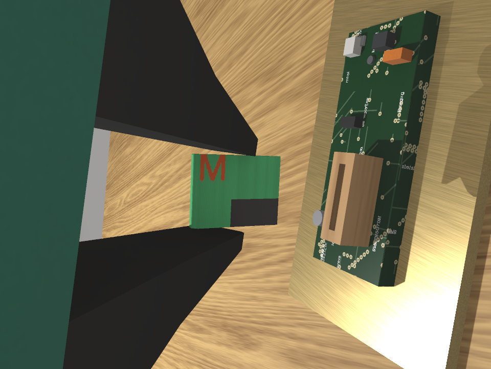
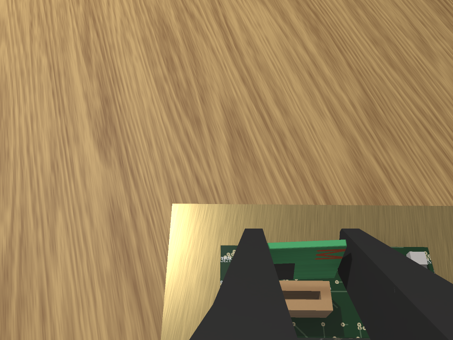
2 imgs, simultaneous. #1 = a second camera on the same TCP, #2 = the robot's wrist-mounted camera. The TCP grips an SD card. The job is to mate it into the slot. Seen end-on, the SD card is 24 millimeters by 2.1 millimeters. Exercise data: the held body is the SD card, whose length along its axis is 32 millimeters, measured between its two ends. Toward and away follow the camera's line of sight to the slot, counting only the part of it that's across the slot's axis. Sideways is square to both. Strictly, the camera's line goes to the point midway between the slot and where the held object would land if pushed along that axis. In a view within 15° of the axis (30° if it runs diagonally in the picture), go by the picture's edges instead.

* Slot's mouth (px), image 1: (337, 197)
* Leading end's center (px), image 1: (277, 190)
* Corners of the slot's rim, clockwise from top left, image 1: (339, 163), (345, 164), (334, 231), (328, 229)
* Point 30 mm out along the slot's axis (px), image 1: (269, 188)
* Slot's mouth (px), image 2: (290, 295)
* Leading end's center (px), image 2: (300, 276)
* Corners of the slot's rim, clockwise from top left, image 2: (260, 290), (320, 291), (321, 299), (260, 299)
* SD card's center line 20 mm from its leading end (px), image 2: (303, 257)
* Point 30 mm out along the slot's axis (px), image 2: (302, 272)
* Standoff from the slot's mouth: 26.5 mm
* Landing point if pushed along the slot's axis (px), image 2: (290, 295)
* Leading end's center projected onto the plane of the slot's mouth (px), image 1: (337, 197)
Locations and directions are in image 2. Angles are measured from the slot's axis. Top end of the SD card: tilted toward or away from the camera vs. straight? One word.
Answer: toward
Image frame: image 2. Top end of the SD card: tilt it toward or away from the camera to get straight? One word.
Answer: away
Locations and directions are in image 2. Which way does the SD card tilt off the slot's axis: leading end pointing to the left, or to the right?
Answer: Right
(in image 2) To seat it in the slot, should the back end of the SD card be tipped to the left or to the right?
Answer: right
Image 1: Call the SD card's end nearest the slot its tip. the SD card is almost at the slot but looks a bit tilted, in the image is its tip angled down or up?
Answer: its tip is angled up.
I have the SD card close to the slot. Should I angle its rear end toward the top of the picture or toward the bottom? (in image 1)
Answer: Top
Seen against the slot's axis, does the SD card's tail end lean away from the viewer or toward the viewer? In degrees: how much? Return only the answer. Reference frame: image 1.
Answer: 0 degrees
